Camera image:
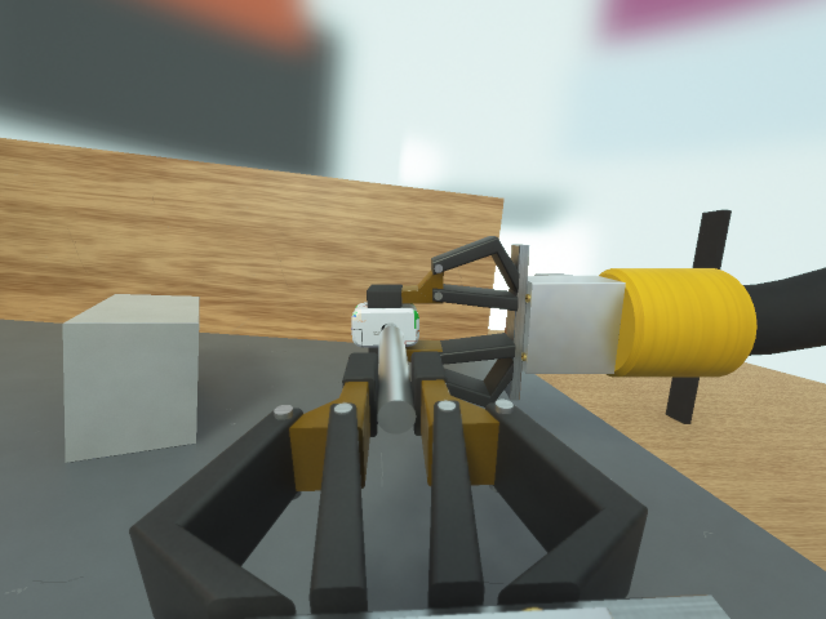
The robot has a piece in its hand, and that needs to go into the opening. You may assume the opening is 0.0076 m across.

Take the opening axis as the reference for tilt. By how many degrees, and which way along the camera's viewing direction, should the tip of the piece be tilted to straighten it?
4° away from the camera
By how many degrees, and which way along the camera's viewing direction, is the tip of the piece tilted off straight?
4° toward the camera
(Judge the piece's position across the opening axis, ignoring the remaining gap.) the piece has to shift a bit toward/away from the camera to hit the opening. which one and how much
away, 3.7 mm
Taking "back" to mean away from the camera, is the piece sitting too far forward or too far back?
too far forward
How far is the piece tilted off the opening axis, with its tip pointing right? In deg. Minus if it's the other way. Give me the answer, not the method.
-1
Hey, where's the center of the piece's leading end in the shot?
[390, 329]
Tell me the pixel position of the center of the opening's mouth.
[387, 330]
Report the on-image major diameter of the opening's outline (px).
14 px
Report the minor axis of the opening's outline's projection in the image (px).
13 px
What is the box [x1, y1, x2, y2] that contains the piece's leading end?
[384, 322, 397, 335]
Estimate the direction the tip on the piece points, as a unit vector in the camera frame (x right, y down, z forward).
[-0.07, -0.28, 0.96]
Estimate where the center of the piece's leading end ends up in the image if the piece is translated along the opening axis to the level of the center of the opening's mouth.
[390, 323]
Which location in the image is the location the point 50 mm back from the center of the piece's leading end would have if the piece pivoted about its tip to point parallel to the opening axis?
[391, 364]
